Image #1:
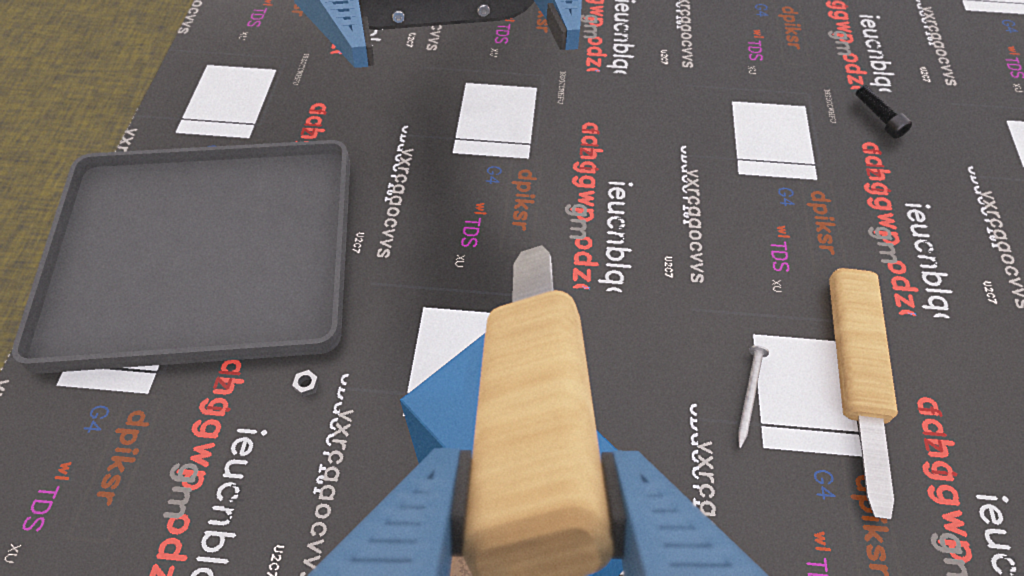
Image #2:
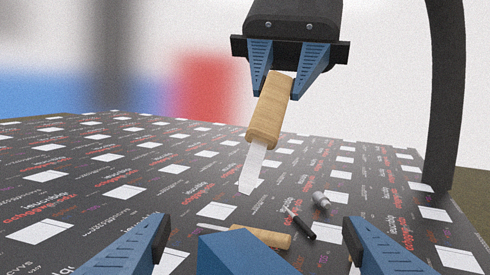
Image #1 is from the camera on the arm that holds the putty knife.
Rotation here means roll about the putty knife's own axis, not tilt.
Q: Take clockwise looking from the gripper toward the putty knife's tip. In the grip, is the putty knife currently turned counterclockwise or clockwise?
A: counterclockwise
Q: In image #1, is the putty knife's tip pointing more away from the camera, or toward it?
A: away
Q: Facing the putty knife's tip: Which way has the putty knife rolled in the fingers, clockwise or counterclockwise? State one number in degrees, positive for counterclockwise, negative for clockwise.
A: -20
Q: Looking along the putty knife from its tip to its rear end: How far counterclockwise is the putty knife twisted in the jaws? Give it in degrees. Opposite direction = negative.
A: -20
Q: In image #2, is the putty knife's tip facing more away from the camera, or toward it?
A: toward
